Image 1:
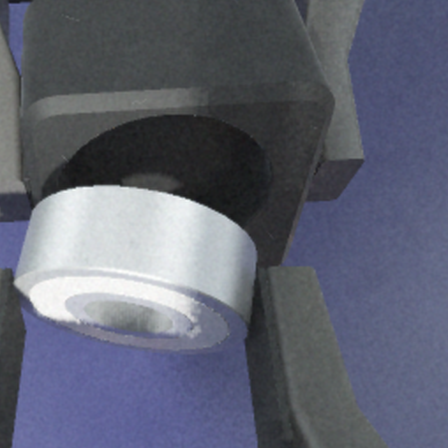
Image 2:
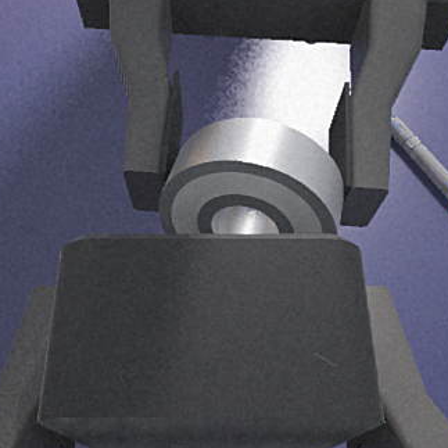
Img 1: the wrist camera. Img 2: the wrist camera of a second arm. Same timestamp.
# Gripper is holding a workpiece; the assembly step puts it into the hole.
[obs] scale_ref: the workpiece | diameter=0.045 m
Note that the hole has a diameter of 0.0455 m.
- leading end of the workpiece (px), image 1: (141, 244)
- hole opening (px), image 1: (164, 195)
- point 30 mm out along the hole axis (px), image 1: (182, 318)
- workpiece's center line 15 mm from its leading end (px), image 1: (128, 315)
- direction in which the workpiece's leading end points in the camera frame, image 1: [0.18, -0.88, 0.44]
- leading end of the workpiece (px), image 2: (244, 230)
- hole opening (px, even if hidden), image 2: (220, 282)
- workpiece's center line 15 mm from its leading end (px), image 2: (257, 188)
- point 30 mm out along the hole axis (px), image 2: (219, 178)
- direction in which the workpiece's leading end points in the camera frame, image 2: [-0.25, 0.77, -0.58]
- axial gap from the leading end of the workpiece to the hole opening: 13.4 mm
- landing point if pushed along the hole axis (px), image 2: (246, 280)
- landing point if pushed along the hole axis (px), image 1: (136, 192)

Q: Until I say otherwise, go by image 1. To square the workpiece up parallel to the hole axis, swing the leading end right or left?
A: left

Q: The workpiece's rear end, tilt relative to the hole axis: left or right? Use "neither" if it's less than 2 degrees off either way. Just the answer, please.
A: left

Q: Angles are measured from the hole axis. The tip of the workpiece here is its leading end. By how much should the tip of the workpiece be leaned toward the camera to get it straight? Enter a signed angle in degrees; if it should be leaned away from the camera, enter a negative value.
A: -10°

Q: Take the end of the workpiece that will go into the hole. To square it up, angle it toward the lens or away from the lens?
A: Away from the lens

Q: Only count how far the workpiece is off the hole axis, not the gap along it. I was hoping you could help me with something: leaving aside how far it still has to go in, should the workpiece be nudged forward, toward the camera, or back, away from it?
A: back

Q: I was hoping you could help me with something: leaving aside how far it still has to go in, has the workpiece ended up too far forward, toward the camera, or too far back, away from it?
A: forward

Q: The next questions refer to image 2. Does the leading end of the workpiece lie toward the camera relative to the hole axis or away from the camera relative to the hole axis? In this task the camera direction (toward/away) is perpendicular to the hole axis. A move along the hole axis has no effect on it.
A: toward

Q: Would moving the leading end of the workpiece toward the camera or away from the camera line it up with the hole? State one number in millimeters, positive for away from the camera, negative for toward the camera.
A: 1.1

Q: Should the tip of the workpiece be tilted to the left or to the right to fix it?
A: The tip should be tilted to the right.

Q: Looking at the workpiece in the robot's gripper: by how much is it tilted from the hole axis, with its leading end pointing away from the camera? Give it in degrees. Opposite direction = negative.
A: -13

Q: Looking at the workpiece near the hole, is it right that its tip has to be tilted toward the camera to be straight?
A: No
